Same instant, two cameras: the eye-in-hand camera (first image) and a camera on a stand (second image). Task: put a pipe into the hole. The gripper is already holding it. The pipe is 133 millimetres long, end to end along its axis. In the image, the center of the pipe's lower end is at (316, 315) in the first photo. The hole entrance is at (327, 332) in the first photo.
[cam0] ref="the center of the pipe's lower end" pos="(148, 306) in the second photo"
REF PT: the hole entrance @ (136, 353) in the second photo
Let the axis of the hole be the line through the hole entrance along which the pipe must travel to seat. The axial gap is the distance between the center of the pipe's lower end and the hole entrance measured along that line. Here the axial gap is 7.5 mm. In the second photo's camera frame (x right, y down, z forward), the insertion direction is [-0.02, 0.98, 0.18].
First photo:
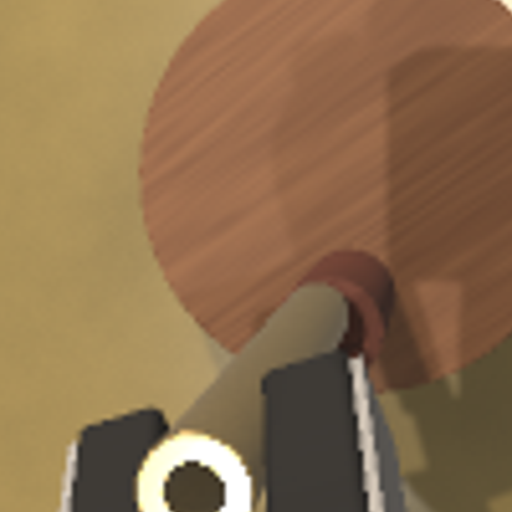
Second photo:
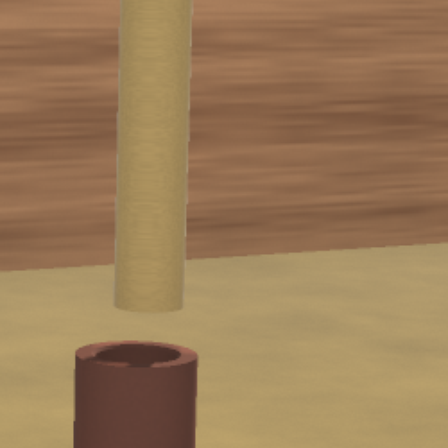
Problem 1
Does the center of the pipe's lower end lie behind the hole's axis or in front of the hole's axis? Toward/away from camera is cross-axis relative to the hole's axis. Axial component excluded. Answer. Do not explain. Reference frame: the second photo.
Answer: Behind
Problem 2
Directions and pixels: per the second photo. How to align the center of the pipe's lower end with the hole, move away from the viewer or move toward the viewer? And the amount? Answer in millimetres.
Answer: Toward, 3.9 mm
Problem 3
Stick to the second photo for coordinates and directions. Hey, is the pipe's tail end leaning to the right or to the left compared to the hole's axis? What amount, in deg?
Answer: 0 degrees
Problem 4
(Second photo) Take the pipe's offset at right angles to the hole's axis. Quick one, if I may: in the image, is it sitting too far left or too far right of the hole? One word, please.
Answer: right
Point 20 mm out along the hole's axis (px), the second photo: (139, 236)
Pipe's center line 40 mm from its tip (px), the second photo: (154, 70)
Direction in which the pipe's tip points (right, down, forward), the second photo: [-0.02, 0.98, 0.18]
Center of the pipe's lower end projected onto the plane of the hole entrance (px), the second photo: (147, 349)
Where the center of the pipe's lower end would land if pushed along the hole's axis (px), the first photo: (320, 310)
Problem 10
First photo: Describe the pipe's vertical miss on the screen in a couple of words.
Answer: Too far up
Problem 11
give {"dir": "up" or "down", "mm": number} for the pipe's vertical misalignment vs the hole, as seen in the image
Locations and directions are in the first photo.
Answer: {"dir": "up", "mm": 4.1}
